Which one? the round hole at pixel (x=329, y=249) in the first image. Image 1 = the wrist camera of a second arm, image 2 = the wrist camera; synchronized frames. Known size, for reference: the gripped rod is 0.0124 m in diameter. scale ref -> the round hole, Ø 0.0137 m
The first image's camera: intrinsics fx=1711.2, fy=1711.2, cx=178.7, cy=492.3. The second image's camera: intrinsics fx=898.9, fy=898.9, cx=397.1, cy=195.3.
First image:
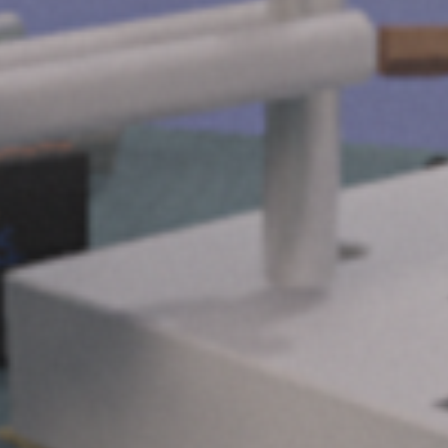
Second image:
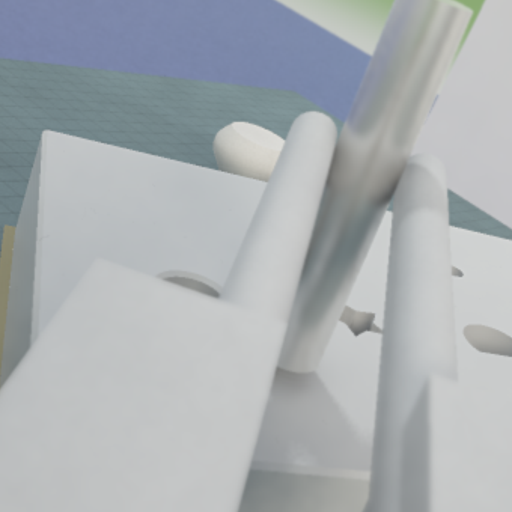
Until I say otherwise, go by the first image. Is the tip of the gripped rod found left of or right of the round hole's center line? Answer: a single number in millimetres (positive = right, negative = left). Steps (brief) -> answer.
Tip at (298, 275), round hole at (329, 249)
Gap along the axis ≈ 2.9 mm
Pushed straight in, it lands at (298, 292)
Its miss has a component of 30.1 px left
Scale that way ≈ 5.8 px/mm
Offset = 30.1 / 5.8 = 5.2 mm
Final answer: -5.2

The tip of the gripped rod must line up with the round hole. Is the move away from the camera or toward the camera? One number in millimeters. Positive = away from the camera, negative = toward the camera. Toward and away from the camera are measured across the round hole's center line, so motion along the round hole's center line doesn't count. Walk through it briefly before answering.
The first image: tip at (298, 275), round hole at (329, 249)
The second image: tip at (288, 352), round hole at (192, 290)
Let g be the gap along the axis, d the offset away from the first image's camera, and s the offset to the right in the first image
s ≈ -5.2 mm
In the first image it looks -4.3 mm out along the axis: 0.96 g + 0.27 d = -4.3
In the second image it looks 20.1 mm across the axis (right is positive): -0.87 d + 0.49 s = 20.1
Solving: g = 2.8 mm, d = -26.0 mm
Final answer: 26.0
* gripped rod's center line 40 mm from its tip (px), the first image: (305, 28)
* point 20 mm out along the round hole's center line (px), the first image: (331, 138)
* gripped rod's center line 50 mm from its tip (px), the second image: (391, 106)
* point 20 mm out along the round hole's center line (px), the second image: (223, 202)
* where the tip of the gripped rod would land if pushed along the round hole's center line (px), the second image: (282, 365)

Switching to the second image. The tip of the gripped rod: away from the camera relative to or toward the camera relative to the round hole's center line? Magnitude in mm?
toward, 15.8 mm

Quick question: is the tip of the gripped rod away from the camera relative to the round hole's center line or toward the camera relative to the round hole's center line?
toward

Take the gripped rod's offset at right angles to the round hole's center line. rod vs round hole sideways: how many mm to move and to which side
21.2 mm, left
